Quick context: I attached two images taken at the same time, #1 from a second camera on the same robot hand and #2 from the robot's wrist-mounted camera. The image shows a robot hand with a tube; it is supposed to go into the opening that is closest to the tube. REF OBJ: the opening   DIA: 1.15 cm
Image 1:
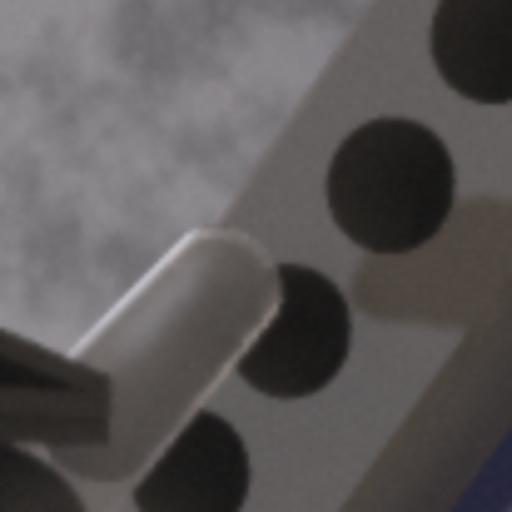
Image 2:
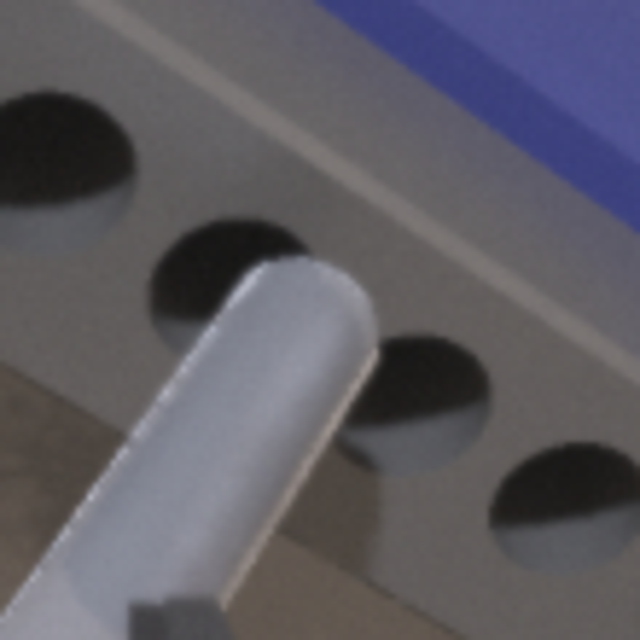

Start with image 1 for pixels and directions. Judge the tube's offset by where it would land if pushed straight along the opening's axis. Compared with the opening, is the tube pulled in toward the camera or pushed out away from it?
Pushed out
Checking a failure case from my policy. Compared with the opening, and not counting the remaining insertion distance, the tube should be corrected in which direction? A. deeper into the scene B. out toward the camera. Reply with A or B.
B
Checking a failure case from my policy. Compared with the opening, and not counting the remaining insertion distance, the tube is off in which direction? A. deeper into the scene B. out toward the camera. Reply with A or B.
A
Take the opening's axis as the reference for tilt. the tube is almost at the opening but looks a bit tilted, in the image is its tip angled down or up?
its tip is angled up.
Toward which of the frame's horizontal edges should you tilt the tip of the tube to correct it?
Toward the bottom edge
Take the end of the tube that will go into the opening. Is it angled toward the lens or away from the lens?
Away from the lens
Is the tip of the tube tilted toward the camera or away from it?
away
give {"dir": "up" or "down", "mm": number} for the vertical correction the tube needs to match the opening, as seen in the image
{"dir": "down", "mm": 4}
